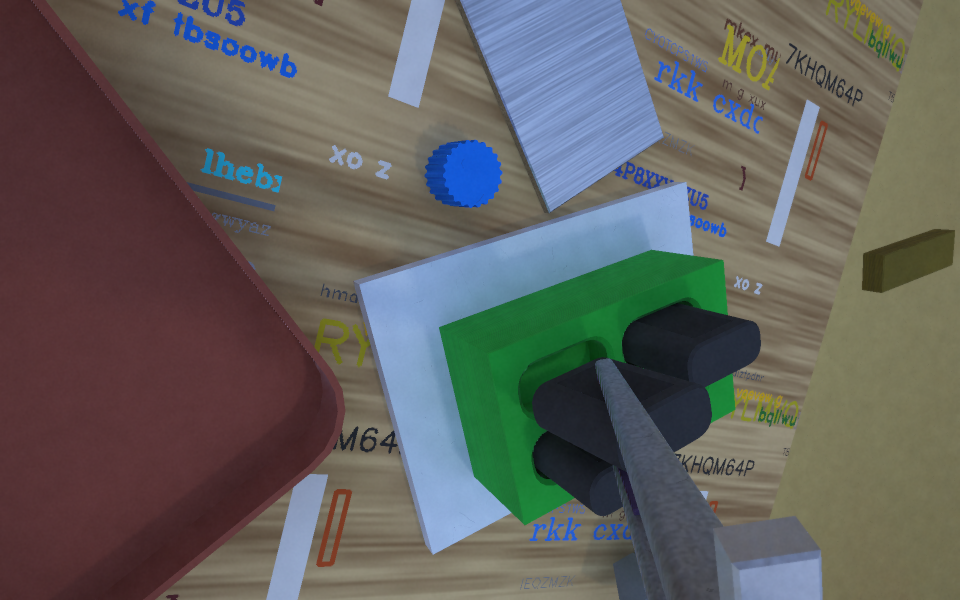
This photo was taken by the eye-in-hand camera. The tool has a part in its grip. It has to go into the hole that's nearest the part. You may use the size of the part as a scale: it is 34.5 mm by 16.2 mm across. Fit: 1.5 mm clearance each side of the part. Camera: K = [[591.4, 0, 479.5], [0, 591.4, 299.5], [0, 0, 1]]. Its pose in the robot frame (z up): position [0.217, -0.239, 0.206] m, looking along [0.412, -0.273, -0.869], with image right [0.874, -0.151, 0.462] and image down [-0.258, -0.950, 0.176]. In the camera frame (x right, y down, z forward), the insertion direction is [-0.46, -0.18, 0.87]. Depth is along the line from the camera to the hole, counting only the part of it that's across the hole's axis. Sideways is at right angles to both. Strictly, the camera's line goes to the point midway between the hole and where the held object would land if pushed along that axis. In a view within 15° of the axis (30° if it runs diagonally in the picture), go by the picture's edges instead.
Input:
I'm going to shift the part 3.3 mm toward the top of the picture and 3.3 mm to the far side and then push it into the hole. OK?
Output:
No. Swing the part's back end 3.9 deg toward the bottom of the picture, pivoting on its leading end. Then make that move, and slide it straight in.

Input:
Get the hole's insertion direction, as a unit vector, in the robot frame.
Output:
[0.00, 0.00, -1.00]

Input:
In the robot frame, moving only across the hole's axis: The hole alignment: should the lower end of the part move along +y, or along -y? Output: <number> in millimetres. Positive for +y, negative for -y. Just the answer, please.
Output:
0.4

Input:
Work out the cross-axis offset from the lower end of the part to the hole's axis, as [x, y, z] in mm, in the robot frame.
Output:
[4.6, 0.4, 0.0]

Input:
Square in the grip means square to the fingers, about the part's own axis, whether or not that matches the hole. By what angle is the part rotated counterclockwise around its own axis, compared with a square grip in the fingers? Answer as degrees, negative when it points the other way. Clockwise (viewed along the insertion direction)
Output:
0.0
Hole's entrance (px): (568, 377)
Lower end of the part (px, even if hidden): (574, 391)
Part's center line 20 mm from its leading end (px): (615, 407)
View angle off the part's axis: 39.9 deg
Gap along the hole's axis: 9.7 mm
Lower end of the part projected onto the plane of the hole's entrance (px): (557, 383)
